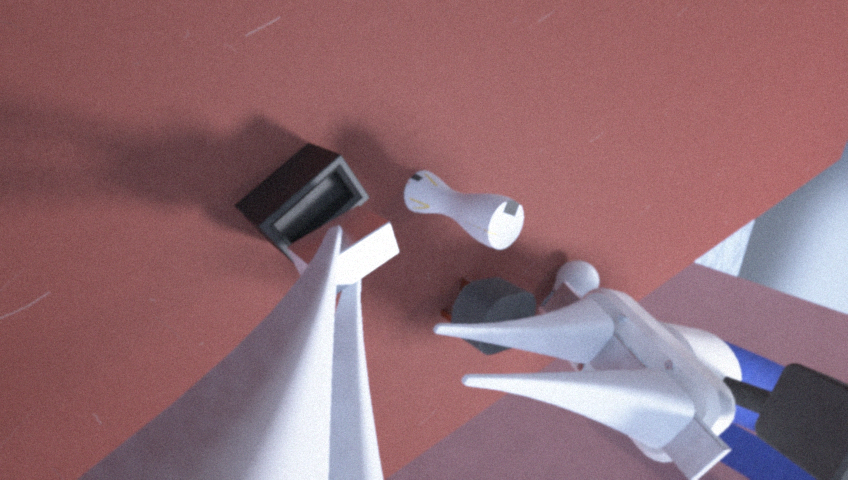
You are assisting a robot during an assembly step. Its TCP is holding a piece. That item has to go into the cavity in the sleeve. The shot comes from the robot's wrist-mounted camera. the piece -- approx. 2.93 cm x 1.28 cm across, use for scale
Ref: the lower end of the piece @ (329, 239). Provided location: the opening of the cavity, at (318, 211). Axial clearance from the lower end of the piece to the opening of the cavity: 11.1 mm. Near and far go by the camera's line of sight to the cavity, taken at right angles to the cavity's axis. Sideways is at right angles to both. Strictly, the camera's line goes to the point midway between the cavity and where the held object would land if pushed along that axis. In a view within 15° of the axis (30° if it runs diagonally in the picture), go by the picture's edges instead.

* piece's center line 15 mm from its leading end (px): (351, 254)
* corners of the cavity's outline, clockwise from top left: (276, 226), (338, 170), (357, 197), (298, 251)
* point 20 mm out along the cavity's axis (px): (346, 227)
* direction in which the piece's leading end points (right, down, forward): [-0.64, -0.34, 0.69]
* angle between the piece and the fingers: 37 degrees
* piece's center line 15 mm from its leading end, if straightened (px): (350, 254)
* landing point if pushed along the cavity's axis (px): (315, 229)

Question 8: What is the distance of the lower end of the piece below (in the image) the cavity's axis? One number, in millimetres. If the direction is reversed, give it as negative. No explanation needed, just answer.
7

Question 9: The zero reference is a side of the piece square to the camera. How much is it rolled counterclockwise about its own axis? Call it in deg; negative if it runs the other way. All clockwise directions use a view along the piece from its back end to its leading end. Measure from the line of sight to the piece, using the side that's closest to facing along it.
-27

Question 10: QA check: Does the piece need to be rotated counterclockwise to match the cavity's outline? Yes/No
Yes

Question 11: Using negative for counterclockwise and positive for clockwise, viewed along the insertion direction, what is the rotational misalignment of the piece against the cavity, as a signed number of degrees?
+14°

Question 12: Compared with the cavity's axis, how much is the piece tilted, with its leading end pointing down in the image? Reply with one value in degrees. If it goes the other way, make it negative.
0
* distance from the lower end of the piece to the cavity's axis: 7 mm
